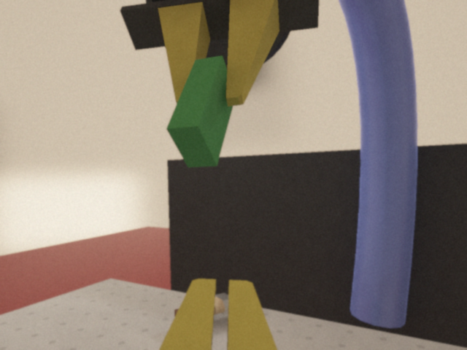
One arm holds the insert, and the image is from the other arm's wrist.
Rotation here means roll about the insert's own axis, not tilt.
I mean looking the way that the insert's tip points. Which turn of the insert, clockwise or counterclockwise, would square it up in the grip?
counterclockwise
